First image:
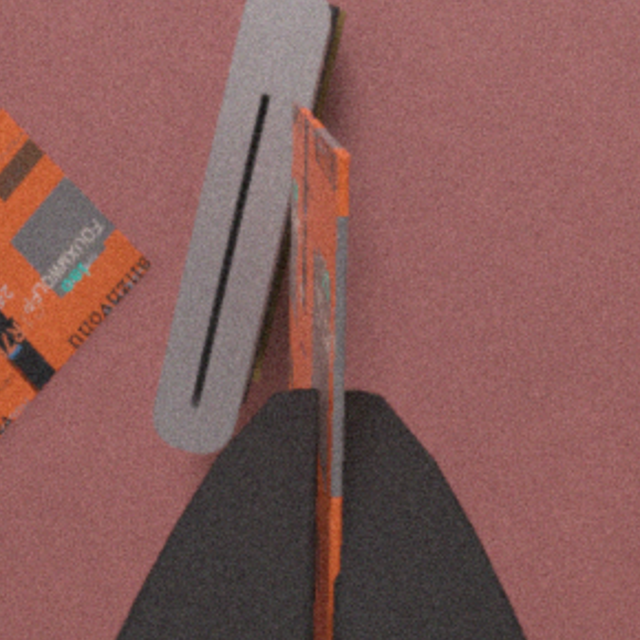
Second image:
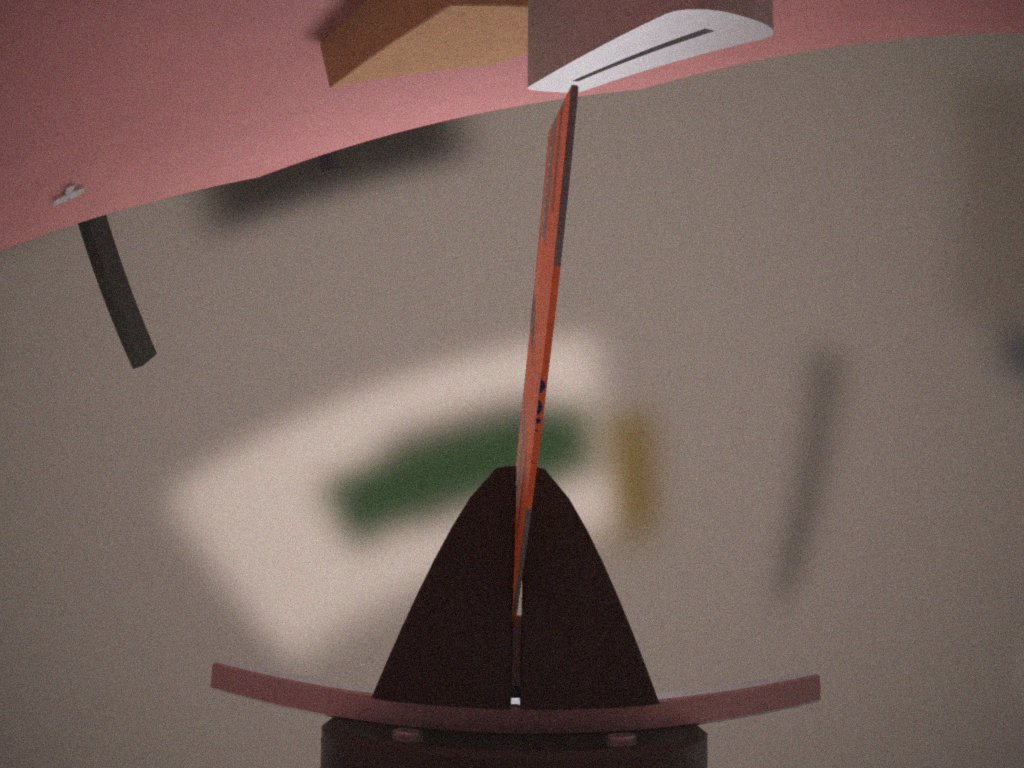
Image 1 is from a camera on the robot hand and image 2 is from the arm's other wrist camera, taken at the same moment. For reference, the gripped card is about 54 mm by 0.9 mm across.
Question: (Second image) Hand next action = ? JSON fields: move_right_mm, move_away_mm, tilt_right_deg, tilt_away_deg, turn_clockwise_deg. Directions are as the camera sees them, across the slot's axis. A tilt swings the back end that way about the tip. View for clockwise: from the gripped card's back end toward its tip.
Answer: {"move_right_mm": 10.9, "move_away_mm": 2.5, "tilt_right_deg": 4, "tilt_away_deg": 3, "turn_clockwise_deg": 13}
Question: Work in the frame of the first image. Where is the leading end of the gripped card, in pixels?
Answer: [293, 272]
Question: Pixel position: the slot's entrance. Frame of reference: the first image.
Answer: [229, 254]
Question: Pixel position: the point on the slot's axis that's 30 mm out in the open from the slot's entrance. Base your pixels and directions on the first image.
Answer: [209, 284]
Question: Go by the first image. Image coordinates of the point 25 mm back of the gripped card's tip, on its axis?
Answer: [300, 310]
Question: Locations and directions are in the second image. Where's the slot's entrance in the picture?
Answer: [624, 60]
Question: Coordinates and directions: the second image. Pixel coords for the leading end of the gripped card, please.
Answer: [559, 114]
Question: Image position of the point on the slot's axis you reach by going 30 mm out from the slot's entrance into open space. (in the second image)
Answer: [618, 226]
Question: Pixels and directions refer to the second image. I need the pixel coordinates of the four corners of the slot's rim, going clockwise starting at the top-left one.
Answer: [572, 80], [701, 29], [711, 32], [579, 81]
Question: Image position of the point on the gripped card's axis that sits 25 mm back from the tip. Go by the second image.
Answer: [545, 256]
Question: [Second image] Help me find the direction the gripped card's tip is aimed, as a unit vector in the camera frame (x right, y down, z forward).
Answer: [0.08, -0.92, -0.39]
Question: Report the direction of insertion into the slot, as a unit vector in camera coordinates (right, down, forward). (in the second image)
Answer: [0.01, -0.90, -0.43]
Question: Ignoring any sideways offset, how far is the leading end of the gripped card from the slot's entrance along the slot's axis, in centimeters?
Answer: 1.07 cm
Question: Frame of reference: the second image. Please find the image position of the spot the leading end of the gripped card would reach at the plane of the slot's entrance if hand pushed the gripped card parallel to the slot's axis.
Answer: [559, 55]
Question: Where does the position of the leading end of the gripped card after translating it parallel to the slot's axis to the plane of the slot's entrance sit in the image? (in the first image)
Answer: [295, 262]
